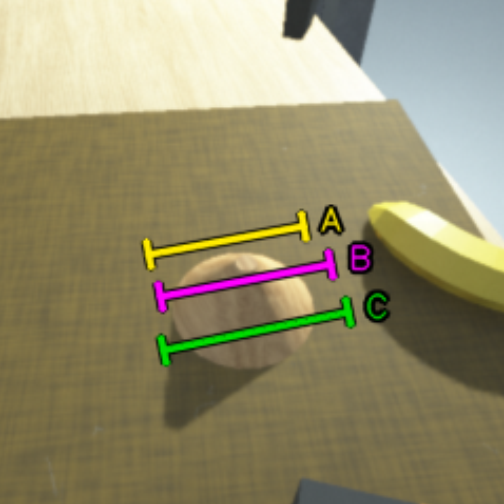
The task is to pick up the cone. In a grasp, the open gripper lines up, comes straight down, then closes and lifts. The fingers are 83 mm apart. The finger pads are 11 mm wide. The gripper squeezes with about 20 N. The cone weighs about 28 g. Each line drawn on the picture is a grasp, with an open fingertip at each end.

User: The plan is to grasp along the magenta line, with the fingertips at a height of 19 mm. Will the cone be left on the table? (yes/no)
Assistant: yes
